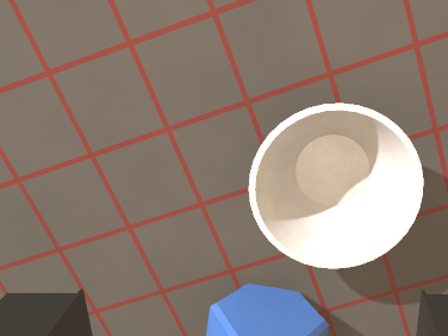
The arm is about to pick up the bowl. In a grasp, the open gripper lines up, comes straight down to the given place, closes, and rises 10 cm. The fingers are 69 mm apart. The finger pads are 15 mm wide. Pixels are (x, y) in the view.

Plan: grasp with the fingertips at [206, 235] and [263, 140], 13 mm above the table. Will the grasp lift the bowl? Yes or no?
No
